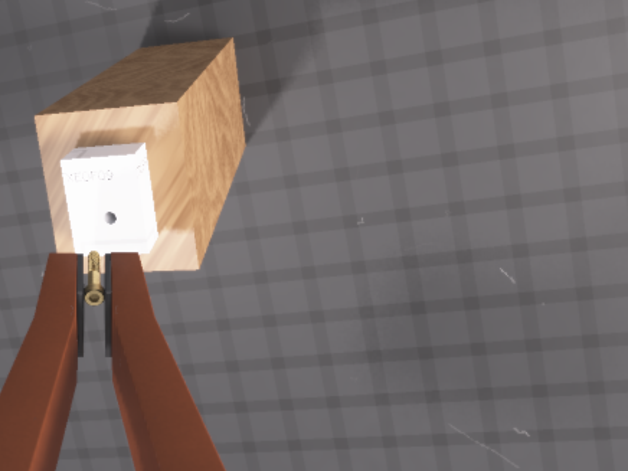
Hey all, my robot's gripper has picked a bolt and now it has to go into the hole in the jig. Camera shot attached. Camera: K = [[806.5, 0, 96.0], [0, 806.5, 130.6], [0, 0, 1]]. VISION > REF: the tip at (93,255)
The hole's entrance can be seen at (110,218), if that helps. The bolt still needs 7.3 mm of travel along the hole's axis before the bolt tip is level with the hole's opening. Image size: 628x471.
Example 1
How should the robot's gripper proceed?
Swing the bolt's rear end 15.7 deg left and 11.1 deg up in the image, pivoting on its tip. Move the bolt 2.1 mm right and 7.1 mm up in the image. Then slide it straight in.
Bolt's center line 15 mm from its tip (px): (94,292)
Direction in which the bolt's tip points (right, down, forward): [-0.01, -0.43, 0.90]
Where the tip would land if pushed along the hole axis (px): (101,244)
